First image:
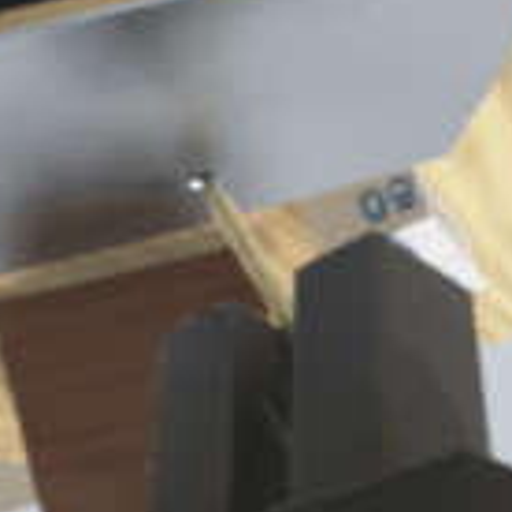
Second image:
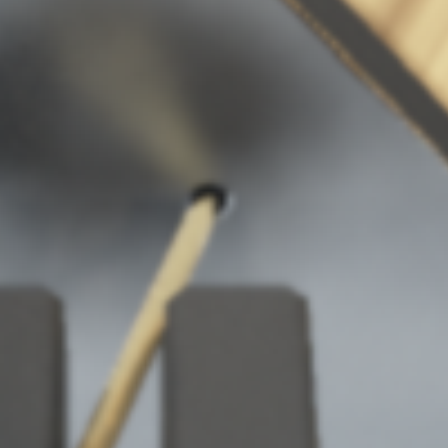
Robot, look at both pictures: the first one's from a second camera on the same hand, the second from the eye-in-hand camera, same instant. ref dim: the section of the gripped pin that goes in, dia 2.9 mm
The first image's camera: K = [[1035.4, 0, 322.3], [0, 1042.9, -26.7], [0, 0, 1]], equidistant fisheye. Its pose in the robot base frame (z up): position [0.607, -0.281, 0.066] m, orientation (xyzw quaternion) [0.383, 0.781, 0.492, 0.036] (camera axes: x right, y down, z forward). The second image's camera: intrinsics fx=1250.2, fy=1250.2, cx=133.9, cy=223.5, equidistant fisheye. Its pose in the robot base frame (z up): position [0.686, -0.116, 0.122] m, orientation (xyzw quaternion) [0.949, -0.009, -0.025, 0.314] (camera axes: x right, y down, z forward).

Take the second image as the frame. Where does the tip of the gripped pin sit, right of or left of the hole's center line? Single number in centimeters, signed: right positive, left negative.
0.0
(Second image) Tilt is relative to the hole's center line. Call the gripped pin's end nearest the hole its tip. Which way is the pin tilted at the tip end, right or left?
Right
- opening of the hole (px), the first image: (202, 179)
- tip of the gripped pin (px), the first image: (206, 181)
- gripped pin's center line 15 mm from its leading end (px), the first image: (264, 276)
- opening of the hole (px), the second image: (209, 202)
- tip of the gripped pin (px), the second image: (209, 197)
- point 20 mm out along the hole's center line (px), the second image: (222, 322)
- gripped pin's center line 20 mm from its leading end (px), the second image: (156, 316)
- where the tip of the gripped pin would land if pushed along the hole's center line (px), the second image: (209, 196)
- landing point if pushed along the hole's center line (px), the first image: (206, 180)
